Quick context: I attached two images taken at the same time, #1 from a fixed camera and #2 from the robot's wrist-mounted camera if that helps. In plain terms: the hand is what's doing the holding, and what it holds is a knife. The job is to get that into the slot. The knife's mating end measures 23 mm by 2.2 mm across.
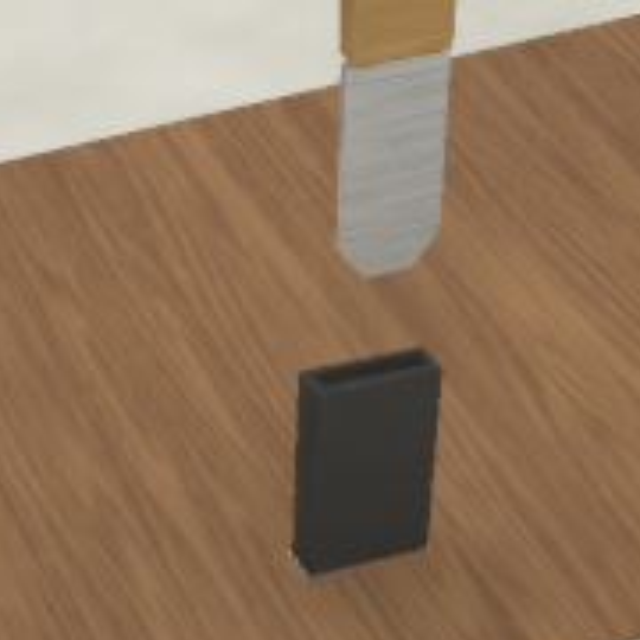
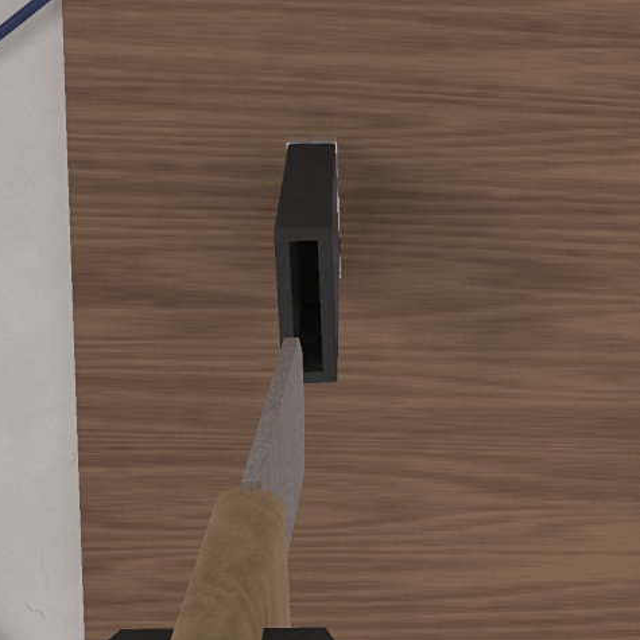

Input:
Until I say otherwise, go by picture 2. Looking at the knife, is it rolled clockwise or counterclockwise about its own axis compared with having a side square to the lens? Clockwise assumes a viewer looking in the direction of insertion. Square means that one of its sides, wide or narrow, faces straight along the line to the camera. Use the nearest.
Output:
Counterclockwise

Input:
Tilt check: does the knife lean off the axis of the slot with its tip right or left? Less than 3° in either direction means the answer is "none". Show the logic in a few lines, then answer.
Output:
Tip at [300, 383]
50 mm back along its center line: [255, 564]
If it were straight, that would be at [283, 583]
The difference has a component of 28.7 px left
At about 8.35 px/mm, that's 28.7 / 8.35 = 3.4 mm
Its rear end leans asin(3.4 / 50) = 4° that way, so its tip points right
Answer: Right

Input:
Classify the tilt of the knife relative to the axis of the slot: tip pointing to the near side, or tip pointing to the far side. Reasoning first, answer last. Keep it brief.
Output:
If it were straight, the knife would be seen about 29° from end-on
It's seen about 26° from end-on
Its rear end leans 29 - 26 = 3° to the near side, so its tip points to the far side
Answer: Far side

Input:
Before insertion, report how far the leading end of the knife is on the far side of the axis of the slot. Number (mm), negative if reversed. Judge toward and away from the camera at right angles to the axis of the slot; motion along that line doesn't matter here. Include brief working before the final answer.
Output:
Picture 2: tip at [300, 383], slot at [306, 308]
Picture 1: tip at [386, 271], slot at [371, 369]
Let g be the gap along the axis, d the offset away from picture 2's camera, and s the offset to the right in picture 2
s ≈ 0.0 mm
In picture 2 it looks 12.2 mm out along the axis: 0.43 g + 0.9 d = 12.2
In picture 1 it looks 20.6 mm out along the axis: 0.85 g + 0.19 d + 0.5 s = 20.6
Solving: g = 23.7 mm, d = 2.2 mm
Answer: +2.2

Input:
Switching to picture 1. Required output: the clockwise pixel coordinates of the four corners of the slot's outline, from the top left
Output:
[312, 374], [418, 352], [428, 364], [322, 386]

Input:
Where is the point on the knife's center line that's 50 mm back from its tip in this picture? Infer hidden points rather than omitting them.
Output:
[396, 55]

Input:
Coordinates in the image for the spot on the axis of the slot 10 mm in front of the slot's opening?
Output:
[373, 329]

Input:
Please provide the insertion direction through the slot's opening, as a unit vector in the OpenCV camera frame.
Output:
[-0.09, 0.72, 0.69]

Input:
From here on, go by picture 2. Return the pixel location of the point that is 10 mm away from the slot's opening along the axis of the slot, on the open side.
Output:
[304, 333]

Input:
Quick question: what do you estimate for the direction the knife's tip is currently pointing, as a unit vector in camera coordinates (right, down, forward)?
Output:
[-0.02, -0.32, 0.95]

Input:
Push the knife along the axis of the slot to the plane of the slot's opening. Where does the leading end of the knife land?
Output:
[305, 319]

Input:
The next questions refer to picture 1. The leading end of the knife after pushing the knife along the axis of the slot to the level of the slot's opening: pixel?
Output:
[380, 368]
